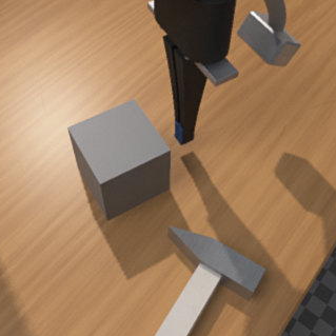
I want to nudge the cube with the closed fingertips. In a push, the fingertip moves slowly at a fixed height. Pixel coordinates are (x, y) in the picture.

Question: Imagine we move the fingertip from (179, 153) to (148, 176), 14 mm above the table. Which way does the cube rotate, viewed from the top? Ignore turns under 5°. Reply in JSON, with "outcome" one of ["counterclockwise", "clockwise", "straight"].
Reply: {"outcome": "clockwise"}
